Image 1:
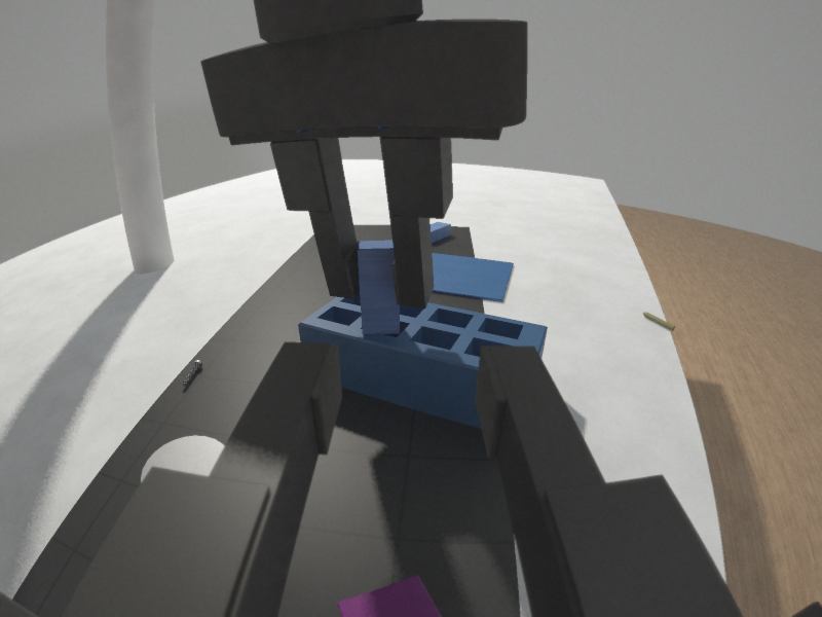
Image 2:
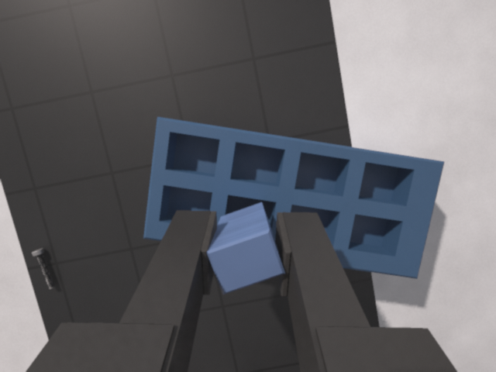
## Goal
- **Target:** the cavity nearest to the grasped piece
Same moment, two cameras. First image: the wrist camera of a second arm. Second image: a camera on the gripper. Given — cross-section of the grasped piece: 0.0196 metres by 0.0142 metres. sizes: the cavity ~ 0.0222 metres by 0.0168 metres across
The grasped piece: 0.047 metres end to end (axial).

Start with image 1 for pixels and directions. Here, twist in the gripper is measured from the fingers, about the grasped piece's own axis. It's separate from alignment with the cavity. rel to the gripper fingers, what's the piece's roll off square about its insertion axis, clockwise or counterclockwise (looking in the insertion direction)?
counterclockwise
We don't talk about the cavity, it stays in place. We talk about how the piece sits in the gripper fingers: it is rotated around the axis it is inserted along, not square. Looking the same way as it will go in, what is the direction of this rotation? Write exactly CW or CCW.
CCW
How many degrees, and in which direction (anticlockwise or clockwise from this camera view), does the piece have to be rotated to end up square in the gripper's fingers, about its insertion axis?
21°, clockwise
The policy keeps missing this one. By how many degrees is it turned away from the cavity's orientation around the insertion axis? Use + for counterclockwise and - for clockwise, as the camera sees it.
28°
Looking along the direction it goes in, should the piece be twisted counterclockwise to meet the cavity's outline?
No.
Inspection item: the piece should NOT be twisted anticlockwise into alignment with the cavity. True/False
True
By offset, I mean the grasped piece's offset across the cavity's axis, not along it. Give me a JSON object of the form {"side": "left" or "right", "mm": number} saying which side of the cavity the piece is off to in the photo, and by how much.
{"side": "left", "mm": 2.3}
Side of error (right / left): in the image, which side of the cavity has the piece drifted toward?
Left
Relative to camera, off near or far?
Near
